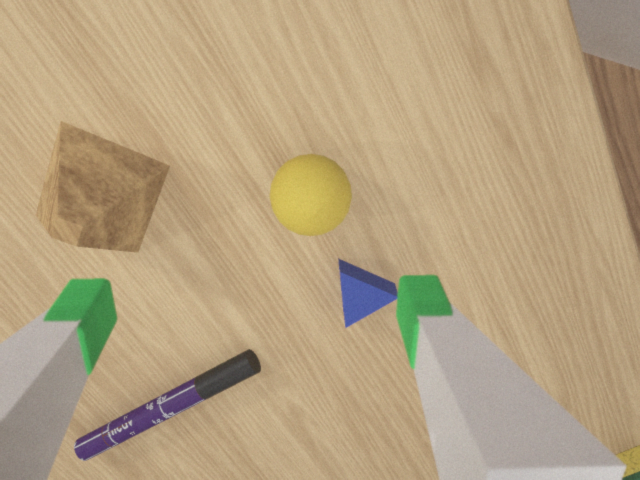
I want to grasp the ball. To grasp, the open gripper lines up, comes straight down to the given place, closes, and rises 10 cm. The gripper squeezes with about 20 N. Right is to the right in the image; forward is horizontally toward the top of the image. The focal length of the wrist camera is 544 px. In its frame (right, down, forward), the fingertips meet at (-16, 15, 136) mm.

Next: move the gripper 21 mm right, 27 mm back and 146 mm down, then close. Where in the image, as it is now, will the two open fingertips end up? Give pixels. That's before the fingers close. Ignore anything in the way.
(250, 184) and (387, 184)

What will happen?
It's held firmly, and lifts cleanly.

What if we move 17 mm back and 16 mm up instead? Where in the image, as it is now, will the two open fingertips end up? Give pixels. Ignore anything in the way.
(107, 397) and (403, 391)

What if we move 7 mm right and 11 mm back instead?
(149, 336) and (420, 332)
